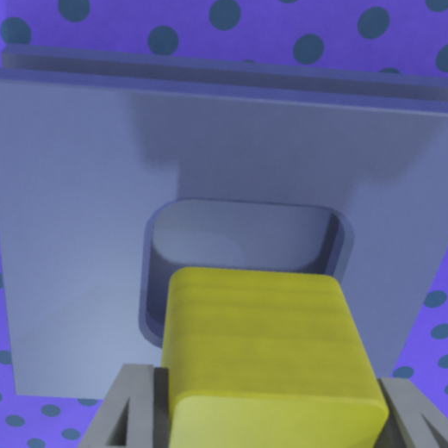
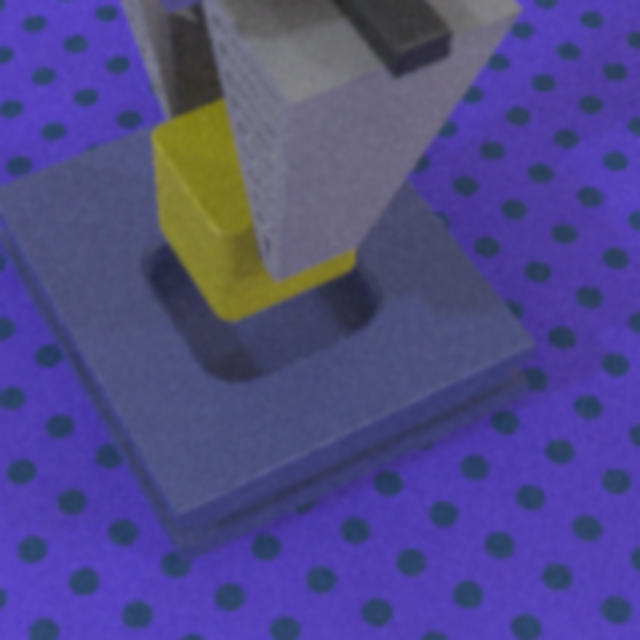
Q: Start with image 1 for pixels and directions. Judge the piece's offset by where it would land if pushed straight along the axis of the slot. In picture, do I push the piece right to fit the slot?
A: Yes
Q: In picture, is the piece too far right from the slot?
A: No
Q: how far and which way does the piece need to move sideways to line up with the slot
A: 0.6 mm right
